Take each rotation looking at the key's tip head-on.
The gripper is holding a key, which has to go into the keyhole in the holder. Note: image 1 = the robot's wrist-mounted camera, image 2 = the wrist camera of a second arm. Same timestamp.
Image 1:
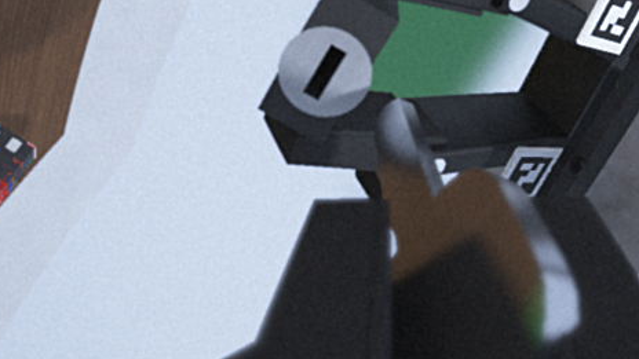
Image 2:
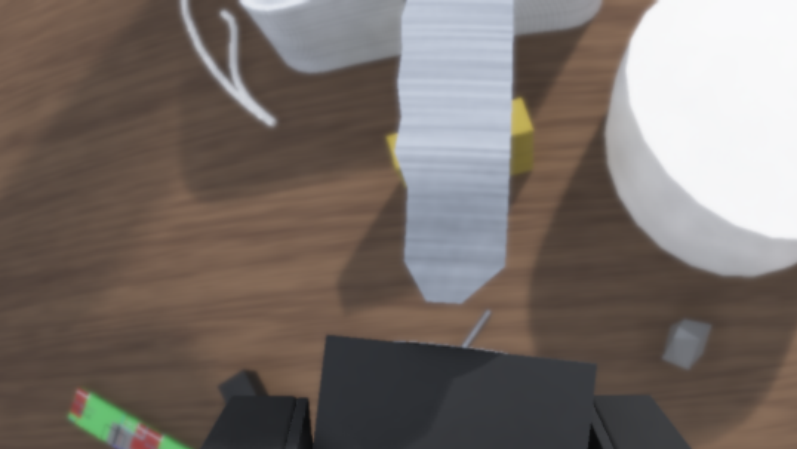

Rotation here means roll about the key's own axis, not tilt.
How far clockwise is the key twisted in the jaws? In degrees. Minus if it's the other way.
-31
